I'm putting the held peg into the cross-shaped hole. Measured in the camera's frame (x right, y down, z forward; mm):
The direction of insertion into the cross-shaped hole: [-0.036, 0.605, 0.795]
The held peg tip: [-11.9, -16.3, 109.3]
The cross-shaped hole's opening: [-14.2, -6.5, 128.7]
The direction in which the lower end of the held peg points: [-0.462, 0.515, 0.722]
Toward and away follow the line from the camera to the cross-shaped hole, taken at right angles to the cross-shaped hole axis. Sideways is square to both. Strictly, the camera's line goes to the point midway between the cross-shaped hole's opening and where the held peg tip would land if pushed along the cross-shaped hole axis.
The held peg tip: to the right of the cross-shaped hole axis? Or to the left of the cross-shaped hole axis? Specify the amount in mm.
right, 1.0 mm
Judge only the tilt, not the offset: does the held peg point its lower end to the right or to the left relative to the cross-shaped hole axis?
left
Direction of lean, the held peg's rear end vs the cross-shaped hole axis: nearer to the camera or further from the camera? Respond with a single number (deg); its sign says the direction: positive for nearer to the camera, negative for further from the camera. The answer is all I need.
5
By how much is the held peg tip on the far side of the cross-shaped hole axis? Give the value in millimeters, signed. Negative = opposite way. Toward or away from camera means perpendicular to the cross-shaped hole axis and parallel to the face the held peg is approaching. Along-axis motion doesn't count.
-4.1
